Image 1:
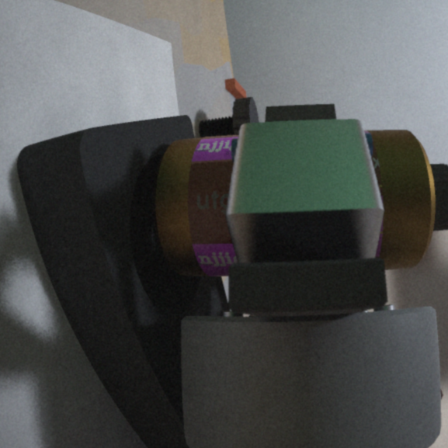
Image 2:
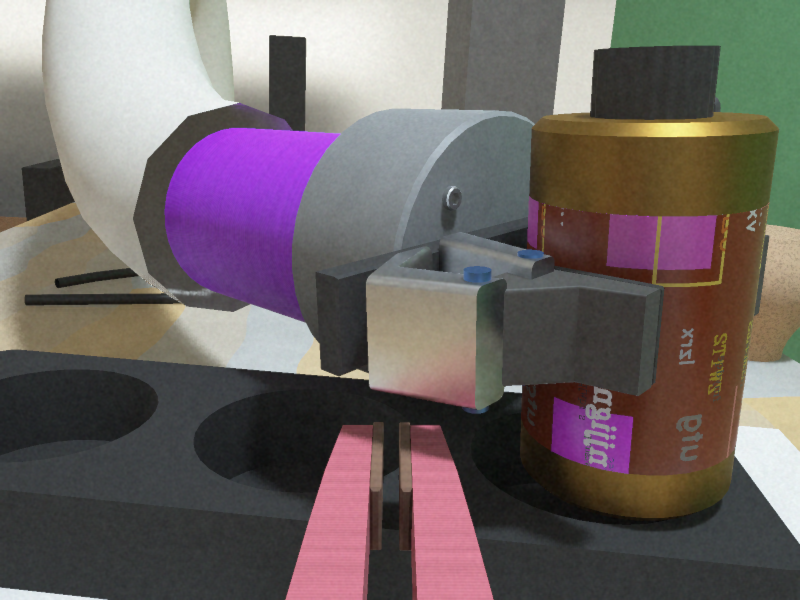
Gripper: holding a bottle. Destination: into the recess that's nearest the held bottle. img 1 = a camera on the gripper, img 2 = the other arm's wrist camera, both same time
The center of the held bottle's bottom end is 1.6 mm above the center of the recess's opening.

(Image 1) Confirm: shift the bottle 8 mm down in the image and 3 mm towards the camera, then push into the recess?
Not yet. Tilt the bottle's back end 3° up in the image and 3° towards the camera, pivoting on its leading end. Then make that move, and push it straight in.
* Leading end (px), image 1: (179, 207)
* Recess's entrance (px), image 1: (173, 234)
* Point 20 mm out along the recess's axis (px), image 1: (233, 229)
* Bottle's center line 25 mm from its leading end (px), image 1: (255, 205)
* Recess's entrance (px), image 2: (583, 459)
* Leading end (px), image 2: (620, 467)
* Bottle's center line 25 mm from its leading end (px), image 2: (629, 360)
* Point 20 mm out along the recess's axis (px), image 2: (594, 376)
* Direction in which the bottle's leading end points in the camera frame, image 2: [0.02, 0.95, 0.30]
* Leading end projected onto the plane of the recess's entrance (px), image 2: (619, 473)
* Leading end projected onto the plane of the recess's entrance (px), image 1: (175, 208)
